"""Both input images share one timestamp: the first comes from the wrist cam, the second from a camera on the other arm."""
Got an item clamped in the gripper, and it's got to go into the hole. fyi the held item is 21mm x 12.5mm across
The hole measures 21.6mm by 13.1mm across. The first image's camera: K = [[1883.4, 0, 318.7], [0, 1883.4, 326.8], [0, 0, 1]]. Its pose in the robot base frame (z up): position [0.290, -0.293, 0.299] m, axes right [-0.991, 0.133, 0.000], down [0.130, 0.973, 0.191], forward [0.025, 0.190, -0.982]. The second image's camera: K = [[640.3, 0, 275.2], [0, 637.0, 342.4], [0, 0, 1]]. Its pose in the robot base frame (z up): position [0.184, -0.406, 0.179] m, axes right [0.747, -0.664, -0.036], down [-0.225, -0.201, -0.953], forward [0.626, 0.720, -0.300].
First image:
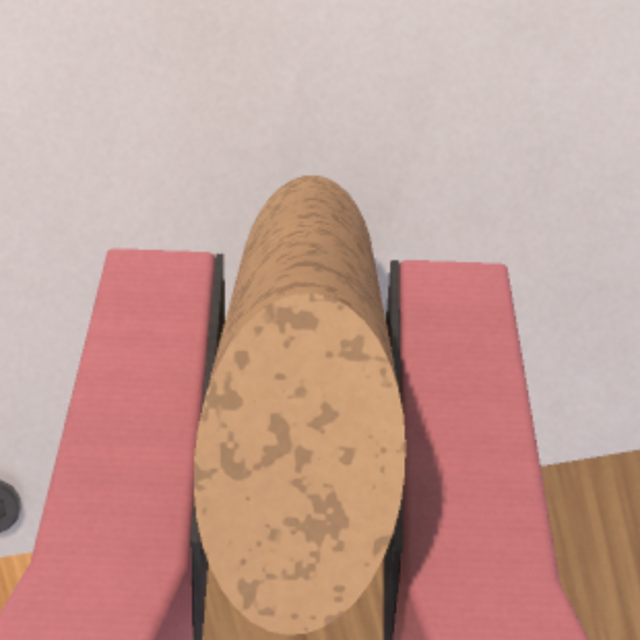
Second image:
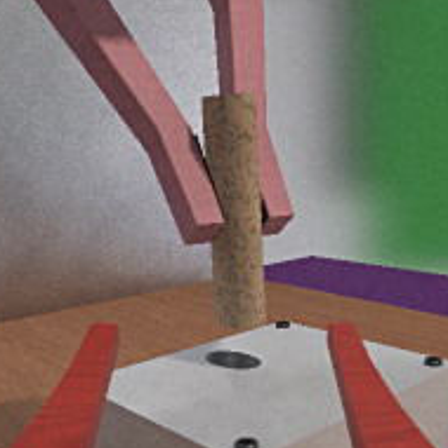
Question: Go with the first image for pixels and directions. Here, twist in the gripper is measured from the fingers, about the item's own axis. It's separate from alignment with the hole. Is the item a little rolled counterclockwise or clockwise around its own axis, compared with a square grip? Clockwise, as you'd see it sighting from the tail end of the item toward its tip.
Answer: clockwise
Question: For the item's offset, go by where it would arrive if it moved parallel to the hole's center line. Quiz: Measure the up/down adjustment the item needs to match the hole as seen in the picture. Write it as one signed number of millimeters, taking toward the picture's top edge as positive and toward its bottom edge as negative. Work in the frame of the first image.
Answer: -4.6 mm
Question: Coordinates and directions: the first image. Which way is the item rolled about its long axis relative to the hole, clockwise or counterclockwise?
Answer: clockwise
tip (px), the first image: (306, 289)
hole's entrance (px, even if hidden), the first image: (315, 312)
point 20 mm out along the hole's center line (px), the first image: (314, 353)
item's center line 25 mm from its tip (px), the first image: (304, 344)
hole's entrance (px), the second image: (232, 359)
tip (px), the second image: (240, 320)
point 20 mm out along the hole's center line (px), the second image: (228, 295)
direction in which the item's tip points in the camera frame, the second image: [0.04, 0.95, 0.30]
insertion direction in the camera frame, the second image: [0.04, 0.95, 0.30]
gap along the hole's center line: 13.1 mm
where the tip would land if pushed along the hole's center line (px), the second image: (242, 362)
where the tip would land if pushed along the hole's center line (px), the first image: (307, 266)
